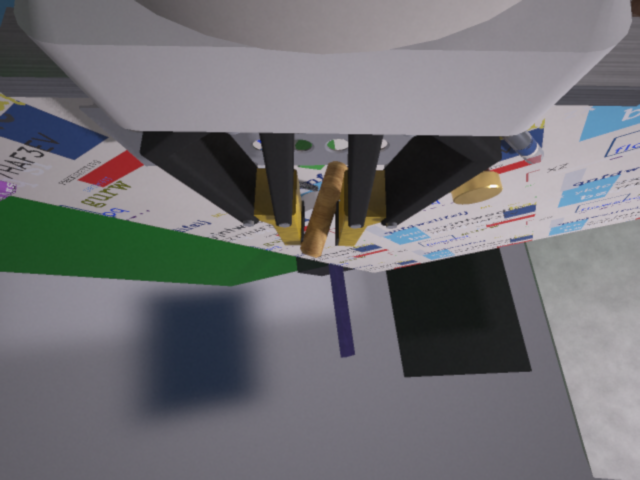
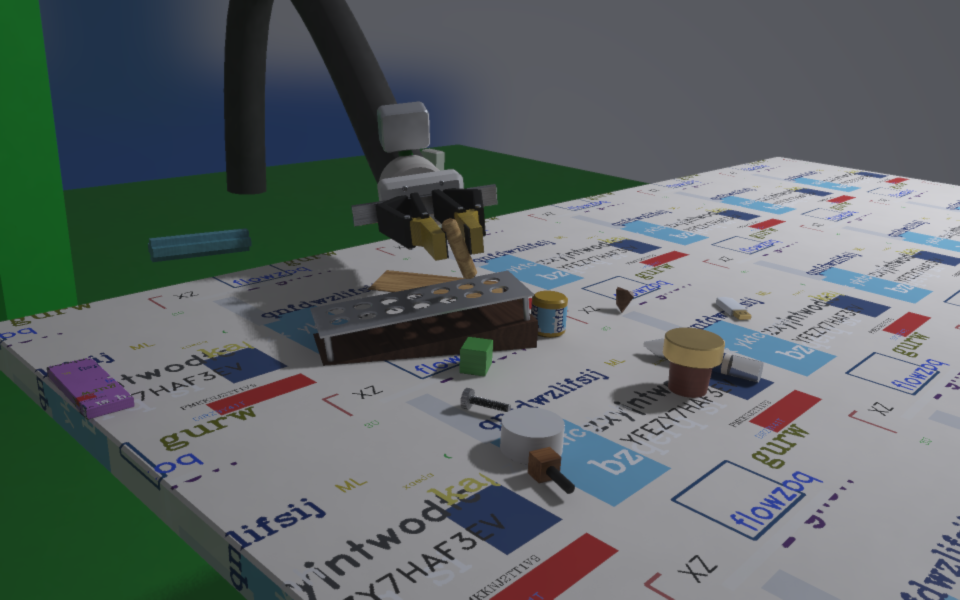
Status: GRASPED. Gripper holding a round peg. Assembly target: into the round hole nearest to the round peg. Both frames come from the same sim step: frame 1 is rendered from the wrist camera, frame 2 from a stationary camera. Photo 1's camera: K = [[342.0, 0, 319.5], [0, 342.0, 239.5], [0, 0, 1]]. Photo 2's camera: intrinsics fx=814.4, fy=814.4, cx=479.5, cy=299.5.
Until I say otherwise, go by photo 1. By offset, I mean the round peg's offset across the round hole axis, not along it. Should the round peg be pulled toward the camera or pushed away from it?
pushed
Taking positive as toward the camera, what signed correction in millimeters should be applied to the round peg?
-5 mm
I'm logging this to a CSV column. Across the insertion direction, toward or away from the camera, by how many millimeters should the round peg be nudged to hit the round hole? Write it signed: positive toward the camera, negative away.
-5
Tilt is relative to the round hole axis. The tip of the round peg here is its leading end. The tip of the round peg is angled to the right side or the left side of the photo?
It is angled to the right side.
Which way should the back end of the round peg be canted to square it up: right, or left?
It should be canted right.
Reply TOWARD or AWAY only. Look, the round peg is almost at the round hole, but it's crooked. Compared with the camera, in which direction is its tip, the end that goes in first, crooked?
TOWARD
